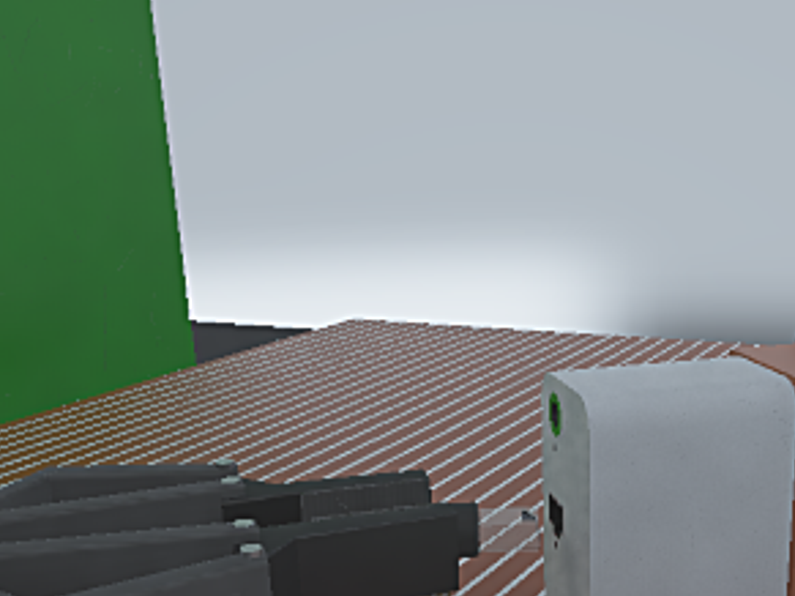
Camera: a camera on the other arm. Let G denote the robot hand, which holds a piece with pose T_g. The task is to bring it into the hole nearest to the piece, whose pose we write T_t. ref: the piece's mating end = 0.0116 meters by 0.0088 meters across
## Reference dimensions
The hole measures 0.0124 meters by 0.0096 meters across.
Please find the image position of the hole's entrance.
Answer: (556, 514)

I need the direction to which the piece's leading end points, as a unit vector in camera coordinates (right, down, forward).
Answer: [1.00, -0.04, 0.01]

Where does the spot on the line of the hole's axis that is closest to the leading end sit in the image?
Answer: (529, 516)

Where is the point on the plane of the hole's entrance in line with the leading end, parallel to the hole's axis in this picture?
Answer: (565, 523)

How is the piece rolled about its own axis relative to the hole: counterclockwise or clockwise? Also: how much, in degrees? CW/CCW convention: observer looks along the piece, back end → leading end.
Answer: Unclear from this view: probably between 18 deg clockwise and 10 deg counterclockwise. I'd look again from closer, or from another side.

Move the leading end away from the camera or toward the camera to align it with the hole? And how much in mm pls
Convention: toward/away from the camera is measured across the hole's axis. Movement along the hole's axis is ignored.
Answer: Unclear from this view: probably between 1 mm toward and 11 mm away. A closer look or another angle would help.

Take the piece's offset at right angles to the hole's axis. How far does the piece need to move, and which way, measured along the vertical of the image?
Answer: 3 mm toward the top

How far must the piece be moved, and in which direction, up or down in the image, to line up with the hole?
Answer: 3 mm up

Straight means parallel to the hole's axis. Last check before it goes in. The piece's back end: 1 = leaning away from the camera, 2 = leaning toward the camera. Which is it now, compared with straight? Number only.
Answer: 1

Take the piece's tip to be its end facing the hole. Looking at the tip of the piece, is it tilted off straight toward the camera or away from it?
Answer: Toward

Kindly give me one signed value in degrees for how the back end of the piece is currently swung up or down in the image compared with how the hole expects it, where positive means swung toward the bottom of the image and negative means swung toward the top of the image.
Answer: -4°

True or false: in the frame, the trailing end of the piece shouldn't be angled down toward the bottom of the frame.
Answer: False
